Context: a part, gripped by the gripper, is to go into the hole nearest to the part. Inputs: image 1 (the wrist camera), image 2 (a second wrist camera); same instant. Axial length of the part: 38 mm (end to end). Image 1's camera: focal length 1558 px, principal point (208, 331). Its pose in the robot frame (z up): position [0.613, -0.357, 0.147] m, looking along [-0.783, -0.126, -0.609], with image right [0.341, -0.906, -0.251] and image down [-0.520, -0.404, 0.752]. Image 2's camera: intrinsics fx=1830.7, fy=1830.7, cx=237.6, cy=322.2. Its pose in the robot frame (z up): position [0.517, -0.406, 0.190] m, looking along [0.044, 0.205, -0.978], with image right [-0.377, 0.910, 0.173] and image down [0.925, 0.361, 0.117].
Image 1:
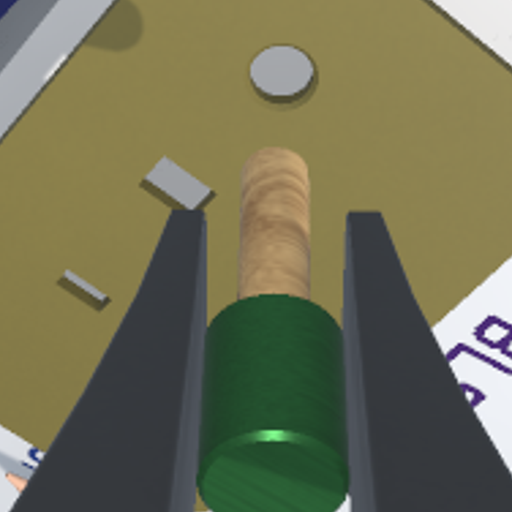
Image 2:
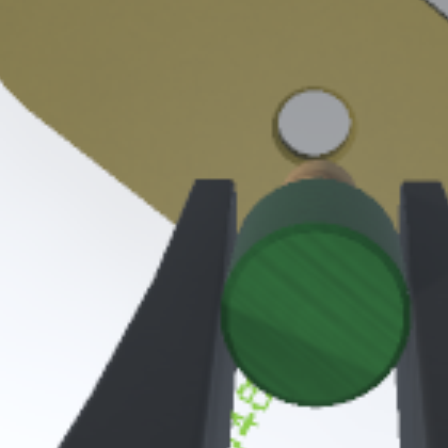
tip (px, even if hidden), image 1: (274, 169)
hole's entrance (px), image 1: (281, 77)
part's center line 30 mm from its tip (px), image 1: (273, 405)
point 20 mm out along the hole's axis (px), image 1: (281, 175)
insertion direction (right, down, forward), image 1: [0.04, -0.57, 0.82]
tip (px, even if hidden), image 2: (319, 196)
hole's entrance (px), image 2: (314, 127)
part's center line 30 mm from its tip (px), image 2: (316, 284)
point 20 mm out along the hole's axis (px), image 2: (312, 200)
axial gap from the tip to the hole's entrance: 19 mm
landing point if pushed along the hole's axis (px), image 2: (320, 128)
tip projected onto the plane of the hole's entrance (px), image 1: (275, 77)
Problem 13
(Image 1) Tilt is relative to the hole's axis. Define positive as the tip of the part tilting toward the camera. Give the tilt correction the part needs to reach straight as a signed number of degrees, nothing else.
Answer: -7.8
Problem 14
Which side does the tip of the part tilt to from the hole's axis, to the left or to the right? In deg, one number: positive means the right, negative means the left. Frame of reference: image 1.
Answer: -0.1
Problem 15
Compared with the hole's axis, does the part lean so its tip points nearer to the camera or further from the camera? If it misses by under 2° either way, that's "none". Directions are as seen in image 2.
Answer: further
